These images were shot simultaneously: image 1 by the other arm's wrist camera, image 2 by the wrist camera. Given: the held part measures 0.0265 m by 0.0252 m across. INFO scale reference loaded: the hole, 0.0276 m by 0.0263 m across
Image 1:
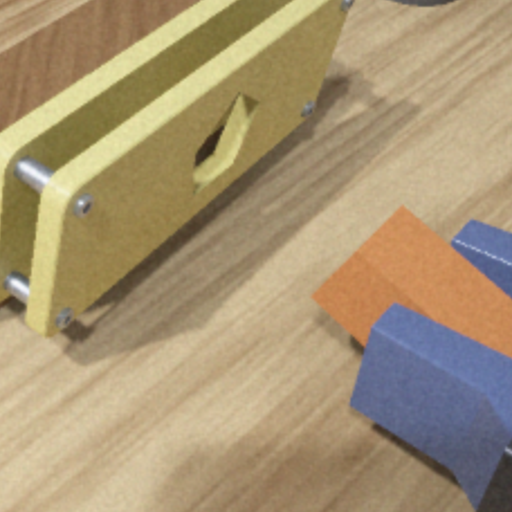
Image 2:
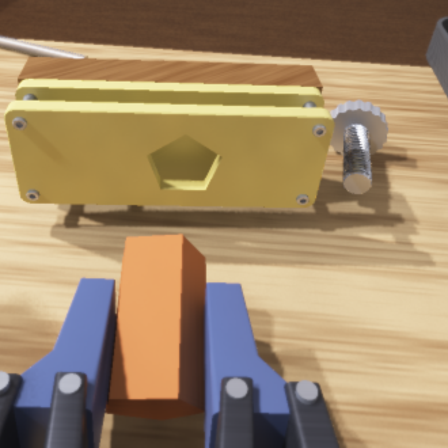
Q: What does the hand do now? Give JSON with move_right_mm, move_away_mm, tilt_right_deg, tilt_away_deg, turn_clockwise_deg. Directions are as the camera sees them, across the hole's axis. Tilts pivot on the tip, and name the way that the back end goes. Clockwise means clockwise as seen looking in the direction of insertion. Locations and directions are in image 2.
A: {"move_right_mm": 7.5, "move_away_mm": -2.1, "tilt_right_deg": 2, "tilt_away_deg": -14, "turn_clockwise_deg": -26}
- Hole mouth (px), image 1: [224, 142]
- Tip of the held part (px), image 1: [355, 251]
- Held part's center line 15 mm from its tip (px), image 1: [410, 300]
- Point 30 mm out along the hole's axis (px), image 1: [338, 206]
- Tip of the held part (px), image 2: [161, 253]
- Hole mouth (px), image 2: [184, 166]
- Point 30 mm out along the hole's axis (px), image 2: [185, 226]
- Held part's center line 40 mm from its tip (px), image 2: [152, 401]
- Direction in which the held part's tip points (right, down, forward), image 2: [0.01, -0.75, 0.66]
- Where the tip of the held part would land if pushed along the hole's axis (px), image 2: [163, 170]
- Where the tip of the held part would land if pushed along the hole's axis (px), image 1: [204, 164]
